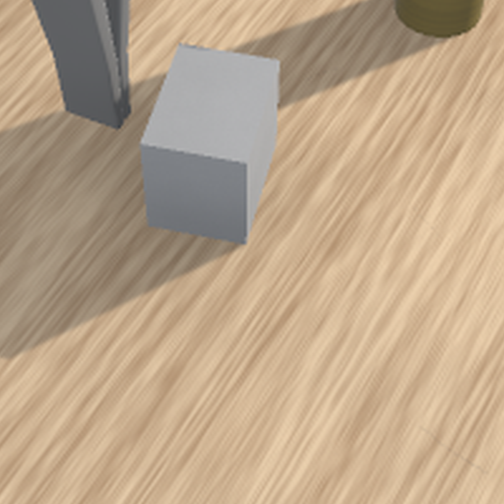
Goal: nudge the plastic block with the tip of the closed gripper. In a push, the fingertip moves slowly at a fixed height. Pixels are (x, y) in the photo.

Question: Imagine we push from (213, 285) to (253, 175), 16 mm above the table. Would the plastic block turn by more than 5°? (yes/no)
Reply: yes
